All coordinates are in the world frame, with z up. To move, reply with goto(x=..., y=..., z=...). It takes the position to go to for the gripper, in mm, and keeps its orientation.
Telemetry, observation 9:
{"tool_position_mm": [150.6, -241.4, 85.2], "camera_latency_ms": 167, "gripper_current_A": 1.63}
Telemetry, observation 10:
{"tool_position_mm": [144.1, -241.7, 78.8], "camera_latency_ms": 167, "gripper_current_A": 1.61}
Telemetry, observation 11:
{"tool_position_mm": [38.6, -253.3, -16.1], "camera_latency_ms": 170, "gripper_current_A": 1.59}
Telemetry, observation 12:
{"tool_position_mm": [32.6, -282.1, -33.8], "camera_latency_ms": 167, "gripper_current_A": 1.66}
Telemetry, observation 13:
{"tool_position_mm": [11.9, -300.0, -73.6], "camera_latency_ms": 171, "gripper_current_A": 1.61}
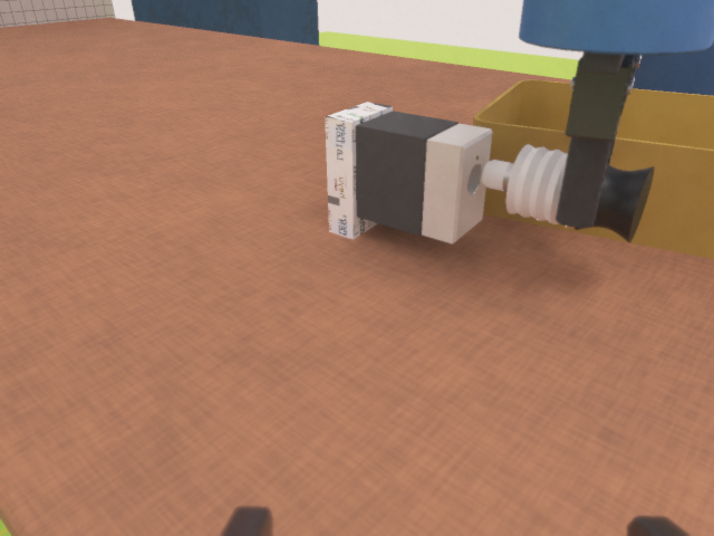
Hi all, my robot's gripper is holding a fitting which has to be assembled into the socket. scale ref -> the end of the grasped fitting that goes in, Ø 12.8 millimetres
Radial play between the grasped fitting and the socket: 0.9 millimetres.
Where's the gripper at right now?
[11.9, -300.0, -73.6]
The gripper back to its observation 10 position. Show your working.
Now at [11.9, -300.0, -73.6]
Move by [132.2, 58.3, 152.4]
x: 11.9 + 132.2 = 144.1
y: -300.0 + 58.3 = -241.7
z: -73.6 + 152.4 = 78.8
Answer: goto(x=144.1, y=-241.7, z=78.8)
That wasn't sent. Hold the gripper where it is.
goto(x=11.9, y=-300.0, z=-73.6)
